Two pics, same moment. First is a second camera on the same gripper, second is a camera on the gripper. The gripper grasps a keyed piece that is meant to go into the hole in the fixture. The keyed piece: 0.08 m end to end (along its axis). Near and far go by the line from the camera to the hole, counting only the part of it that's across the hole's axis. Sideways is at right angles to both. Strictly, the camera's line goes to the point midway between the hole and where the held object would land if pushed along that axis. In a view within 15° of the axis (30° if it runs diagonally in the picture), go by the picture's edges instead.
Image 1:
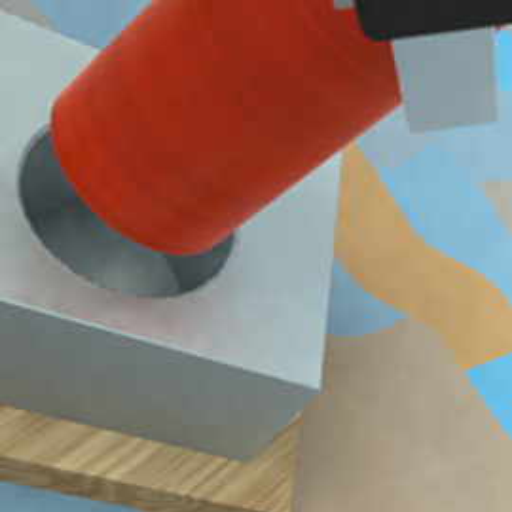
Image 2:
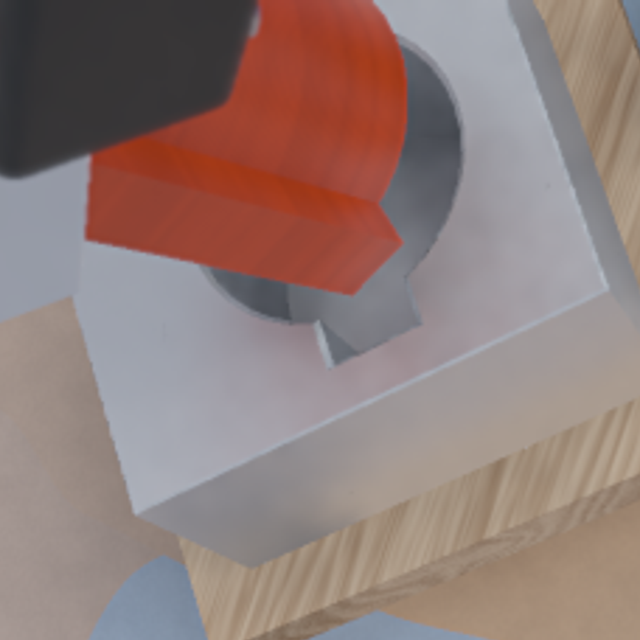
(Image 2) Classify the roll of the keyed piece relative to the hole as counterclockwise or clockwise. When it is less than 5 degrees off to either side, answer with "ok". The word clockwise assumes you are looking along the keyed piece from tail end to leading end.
counterclockwise
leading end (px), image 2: (288, 127)
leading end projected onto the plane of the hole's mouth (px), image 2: (326, 167)

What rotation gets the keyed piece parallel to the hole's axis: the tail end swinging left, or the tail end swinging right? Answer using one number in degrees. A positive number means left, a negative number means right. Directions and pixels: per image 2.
-17

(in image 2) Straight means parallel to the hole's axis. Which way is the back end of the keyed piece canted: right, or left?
It's canted left.
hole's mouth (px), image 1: (134, 203)
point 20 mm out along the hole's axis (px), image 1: (176, 124)
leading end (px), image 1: (146, 165)
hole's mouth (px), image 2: (319, 175)
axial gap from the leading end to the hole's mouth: 10.1 mm
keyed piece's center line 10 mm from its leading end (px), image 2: (225, 107)
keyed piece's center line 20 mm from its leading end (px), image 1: (234, 90)
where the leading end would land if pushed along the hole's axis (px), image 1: (126, 203)
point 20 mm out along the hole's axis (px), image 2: (239, 92)

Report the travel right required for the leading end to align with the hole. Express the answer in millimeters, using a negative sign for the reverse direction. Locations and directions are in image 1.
0.9

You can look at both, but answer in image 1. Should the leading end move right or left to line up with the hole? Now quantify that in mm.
0.9 mm right
